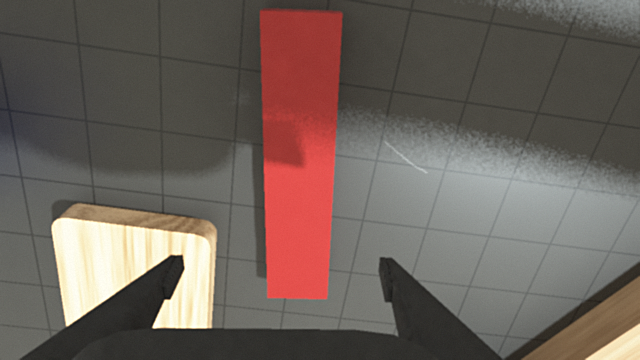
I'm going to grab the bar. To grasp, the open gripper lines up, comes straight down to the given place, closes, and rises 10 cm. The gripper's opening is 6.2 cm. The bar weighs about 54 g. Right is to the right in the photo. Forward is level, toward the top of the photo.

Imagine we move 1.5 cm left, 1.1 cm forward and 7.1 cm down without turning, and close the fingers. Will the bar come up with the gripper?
No

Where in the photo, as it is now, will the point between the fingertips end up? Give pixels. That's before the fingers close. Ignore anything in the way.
(260, 148)

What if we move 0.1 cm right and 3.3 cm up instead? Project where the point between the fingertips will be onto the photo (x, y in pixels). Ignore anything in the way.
(275, 344)

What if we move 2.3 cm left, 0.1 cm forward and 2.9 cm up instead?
(184, 330)

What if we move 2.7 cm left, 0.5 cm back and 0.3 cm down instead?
(201, 270)

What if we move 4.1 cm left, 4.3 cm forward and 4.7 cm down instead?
(177, 92)

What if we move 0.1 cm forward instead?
(282, 259)

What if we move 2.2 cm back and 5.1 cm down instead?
(292, 231)

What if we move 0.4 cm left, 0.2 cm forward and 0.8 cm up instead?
(265, 274)

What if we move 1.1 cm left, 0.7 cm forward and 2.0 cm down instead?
(254, 211)
